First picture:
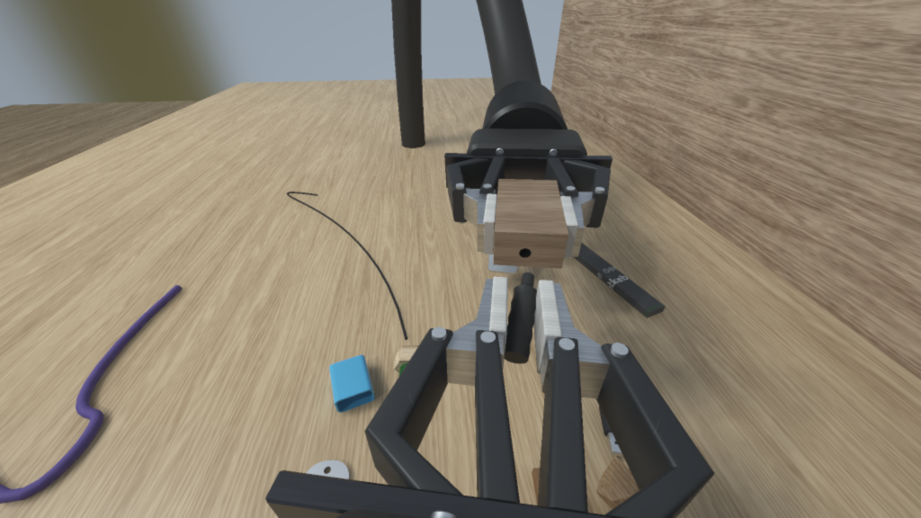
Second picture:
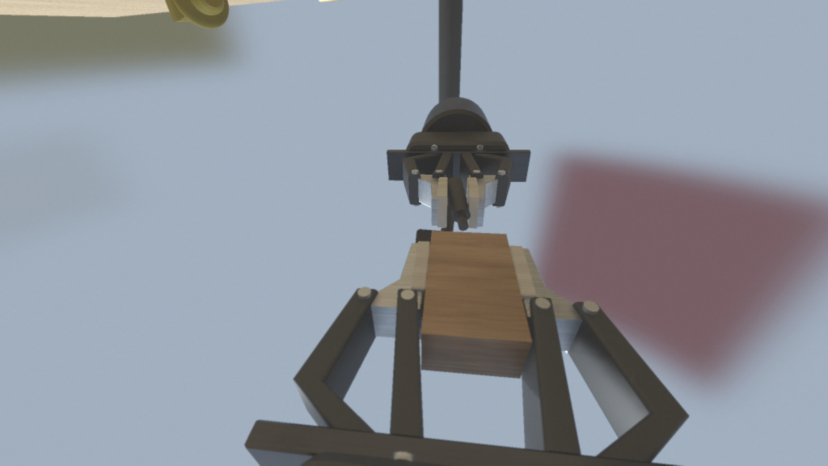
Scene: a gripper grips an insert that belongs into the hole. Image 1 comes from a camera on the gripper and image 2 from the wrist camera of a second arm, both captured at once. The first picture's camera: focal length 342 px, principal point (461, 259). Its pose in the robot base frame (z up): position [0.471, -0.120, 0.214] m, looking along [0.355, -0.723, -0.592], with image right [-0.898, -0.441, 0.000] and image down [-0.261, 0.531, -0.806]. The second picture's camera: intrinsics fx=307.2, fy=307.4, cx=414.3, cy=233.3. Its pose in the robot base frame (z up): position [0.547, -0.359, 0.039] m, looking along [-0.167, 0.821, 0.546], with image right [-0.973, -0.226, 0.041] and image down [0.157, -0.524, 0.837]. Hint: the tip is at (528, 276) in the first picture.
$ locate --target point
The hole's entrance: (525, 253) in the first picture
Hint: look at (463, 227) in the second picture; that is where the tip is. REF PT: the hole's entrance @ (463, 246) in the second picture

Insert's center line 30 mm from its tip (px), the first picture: (517, 340)
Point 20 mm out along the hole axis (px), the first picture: (526, 281)
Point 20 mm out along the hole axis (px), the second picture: (462, 222)
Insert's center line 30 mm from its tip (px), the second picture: (456, 190)
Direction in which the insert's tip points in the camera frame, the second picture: [0.04, 0.73, -0.68]
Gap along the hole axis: 19 mm
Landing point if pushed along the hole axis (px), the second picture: (464, 250)
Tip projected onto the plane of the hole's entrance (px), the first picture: (526, 248)

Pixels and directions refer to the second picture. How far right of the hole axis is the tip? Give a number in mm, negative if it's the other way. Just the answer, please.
0

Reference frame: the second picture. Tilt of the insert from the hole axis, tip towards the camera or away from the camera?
Away

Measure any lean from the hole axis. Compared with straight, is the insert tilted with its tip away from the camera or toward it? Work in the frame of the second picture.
It's tilted with its tip away from the camera.

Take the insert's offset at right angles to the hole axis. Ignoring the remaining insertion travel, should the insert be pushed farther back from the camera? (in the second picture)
No.

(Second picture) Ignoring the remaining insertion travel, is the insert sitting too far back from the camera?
Yes.

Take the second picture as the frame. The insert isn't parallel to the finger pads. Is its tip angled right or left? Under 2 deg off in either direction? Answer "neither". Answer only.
Right

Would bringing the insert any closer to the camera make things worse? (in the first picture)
Yes

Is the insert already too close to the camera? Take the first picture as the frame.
Yes
